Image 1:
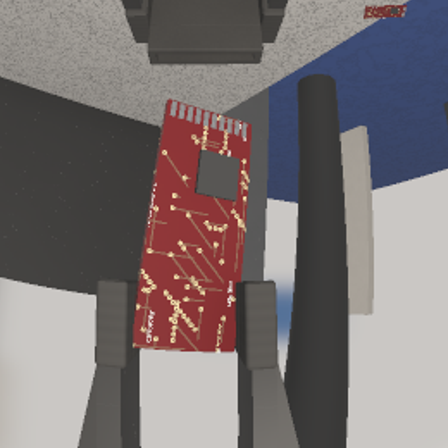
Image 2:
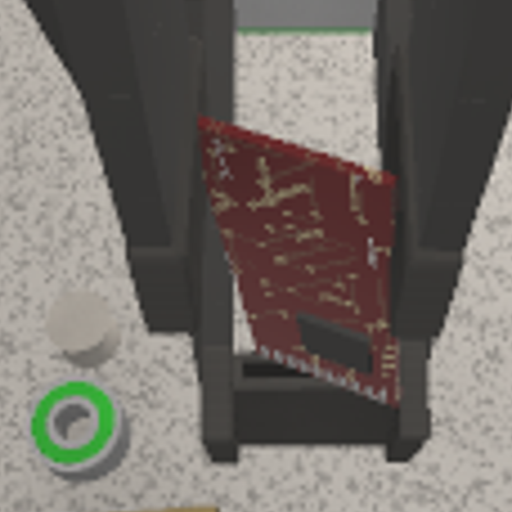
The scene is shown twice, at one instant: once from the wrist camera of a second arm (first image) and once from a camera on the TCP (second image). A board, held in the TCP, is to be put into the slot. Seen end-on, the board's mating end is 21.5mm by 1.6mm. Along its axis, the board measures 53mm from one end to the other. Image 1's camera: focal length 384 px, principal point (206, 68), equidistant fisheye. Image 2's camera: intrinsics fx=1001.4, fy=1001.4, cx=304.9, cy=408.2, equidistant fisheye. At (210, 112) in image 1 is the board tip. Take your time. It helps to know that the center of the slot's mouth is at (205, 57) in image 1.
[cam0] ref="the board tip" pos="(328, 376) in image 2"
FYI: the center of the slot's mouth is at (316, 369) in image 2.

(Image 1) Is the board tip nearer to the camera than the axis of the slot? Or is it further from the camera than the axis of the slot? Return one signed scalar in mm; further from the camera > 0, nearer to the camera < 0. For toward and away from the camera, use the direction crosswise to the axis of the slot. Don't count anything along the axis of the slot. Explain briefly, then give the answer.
Image 1: tip at (210, 112), slot at (205, 57)
Image 2: tip at (328, 376), slot at (316, 369)
Let g be the gap along the axis, d the offset away from image 1's camera, and s the offset to the right in image 1
s ≈ 1.1 mm
In image 1 it looks 12.8 mm out along the axis: 0.84 g + 0.54 d = 12.8
In image 2 it looks -0.8 mm out along the axis: 0.39 g - 0.91 d + 0.09 s = -0.8
Solving: g = 11.4 mm, d = 5.9 mm
=> 5.9
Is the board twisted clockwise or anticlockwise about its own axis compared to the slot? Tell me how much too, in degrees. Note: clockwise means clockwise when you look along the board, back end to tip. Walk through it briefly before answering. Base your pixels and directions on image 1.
Across its tip, its midline runs from (167, 99) to (250, 124)
Matched to the slot, that would run from (164, 108) to (256, 116)
So it's rolled about 26° clockwise
=> Clockwise, 26°
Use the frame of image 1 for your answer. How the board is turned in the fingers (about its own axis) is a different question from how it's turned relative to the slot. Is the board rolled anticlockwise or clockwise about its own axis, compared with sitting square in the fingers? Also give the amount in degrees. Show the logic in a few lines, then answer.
Across its tip, its midline runs from (167, 99) to (250, 124)
Square in the fingers, that would run from (164, 107) to (256, 117)
So it's rolled about 24° clockwise
=> Clockwise, 24°
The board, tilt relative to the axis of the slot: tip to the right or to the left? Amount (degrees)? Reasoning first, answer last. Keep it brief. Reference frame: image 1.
Tip at (210, 112)
50 mm back along its center line: (185, 338)
If it were straight, that would be at (212, 338)
The difference has a component of 27.6 px to the left
At about 5.15 px/mm, that's 27.6 / 5.15 = 5.4 mm
Its back end leans asin(5.4 / 50) = 6° that way, so its tip points to the right
=> Right, 6°
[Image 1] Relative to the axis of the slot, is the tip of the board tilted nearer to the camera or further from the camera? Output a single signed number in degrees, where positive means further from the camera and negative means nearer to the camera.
2
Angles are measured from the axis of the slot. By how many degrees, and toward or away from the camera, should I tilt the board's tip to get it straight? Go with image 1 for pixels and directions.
2 degrees, toward the camera.
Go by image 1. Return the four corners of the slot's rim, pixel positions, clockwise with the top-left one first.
(155, 54), (254, 54), (253, 60), (157, 61)
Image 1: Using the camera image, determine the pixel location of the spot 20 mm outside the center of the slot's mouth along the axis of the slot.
(205, 138)
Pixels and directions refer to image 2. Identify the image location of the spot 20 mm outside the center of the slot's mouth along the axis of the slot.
(320, 311)
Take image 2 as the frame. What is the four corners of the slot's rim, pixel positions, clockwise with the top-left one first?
(242, 361), (389, 360), (390, 377), (242, 378)
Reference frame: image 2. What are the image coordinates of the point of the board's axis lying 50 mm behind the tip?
(291, 164)
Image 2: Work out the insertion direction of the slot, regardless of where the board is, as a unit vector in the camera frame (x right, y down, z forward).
[-0.02, 0.36, 0.93]
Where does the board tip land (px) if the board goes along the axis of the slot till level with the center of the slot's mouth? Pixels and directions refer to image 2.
(325, 405)
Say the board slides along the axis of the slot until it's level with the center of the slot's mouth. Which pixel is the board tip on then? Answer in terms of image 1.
(210, 70)
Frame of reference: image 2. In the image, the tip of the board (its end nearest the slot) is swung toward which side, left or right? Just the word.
right
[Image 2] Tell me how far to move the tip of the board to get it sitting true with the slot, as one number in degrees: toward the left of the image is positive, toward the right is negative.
6°
